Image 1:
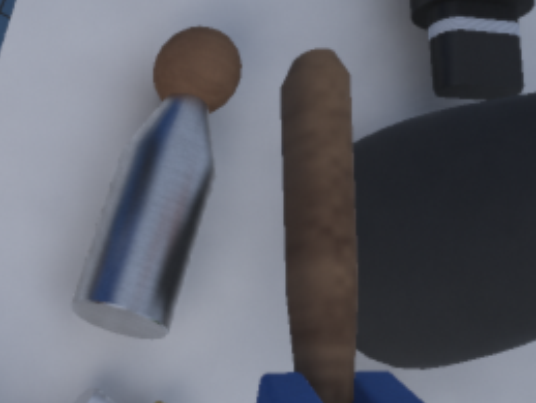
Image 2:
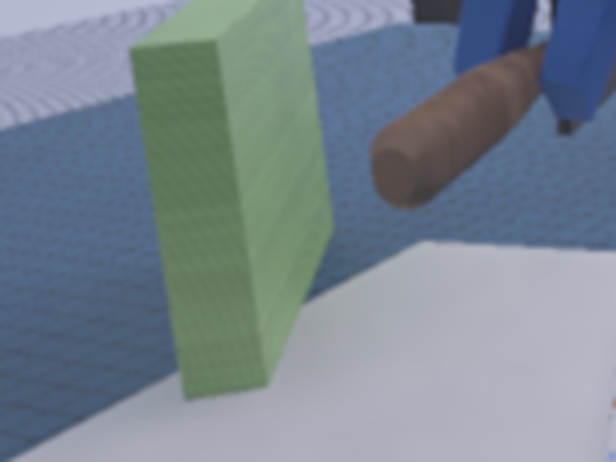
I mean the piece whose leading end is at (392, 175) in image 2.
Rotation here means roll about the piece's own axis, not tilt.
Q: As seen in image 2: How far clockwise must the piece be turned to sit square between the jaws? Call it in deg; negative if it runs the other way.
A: 10.2

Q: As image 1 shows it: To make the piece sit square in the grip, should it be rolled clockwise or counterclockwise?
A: counterclockwise

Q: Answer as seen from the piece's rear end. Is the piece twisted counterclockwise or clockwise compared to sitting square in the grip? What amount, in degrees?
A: clockwise, 10.2 degrees

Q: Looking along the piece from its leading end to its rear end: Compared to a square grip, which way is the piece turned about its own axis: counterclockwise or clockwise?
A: counterclockwise
